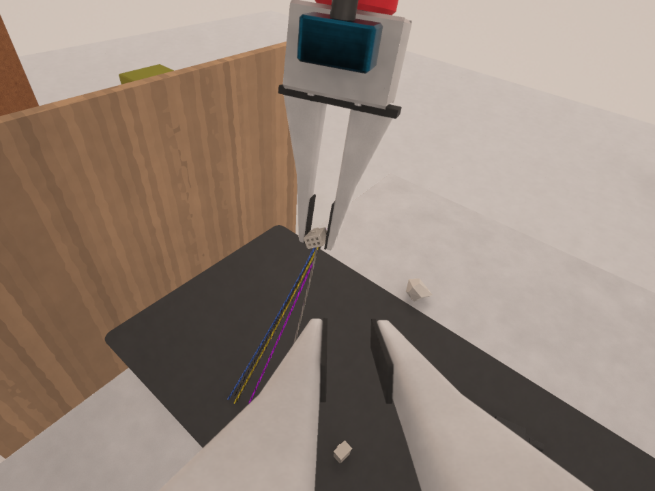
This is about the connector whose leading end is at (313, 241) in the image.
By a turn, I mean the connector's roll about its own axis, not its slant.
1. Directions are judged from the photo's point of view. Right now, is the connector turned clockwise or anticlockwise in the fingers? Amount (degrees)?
anticlockwise, 29°
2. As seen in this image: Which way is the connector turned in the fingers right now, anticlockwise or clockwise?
anticlockwise
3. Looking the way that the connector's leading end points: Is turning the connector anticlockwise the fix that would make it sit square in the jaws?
yes
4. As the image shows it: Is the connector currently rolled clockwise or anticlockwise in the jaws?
anticlockwise
